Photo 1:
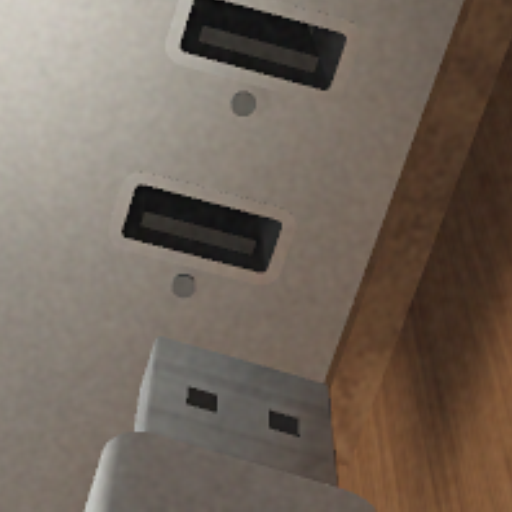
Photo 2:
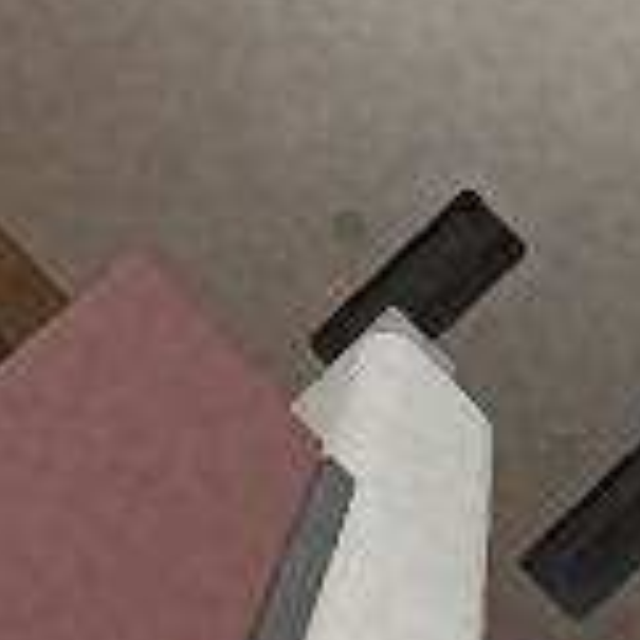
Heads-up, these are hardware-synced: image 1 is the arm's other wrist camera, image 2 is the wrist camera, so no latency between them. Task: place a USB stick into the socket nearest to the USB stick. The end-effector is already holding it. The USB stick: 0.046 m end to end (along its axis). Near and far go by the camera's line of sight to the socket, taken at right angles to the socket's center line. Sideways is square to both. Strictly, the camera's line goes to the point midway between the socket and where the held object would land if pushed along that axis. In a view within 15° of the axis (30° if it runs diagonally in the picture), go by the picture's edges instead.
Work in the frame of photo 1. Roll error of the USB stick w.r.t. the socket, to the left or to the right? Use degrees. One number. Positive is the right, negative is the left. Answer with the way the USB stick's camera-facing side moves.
-1

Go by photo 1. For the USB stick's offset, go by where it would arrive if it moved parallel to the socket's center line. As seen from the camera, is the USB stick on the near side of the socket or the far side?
far

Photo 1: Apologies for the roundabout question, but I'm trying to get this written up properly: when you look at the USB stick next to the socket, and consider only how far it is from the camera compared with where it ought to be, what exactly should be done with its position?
Move it closer to the camera
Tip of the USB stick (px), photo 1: (234, 386)
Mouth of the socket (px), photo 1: (201, 228)
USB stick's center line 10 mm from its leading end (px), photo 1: (231, 489)
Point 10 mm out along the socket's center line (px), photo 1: (206, 296)
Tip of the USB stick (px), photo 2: (334, 427)
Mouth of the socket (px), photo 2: (417, 295)
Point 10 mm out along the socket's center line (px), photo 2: (397, 354)
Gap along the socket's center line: 18.6 mm
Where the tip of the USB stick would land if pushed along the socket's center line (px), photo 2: (381, 308)
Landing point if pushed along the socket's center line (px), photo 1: (221, 243)
